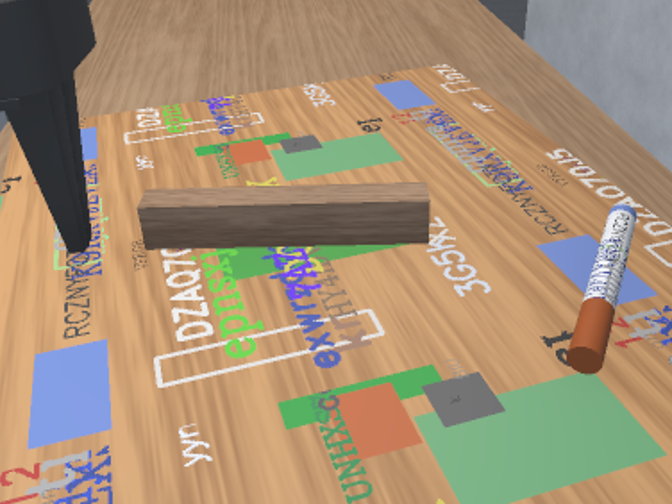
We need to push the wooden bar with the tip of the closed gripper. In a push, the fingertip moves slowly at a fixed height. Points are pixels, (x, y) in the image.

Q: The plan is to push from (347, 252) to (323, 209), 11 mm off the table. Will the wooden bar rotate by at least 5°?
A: Yes
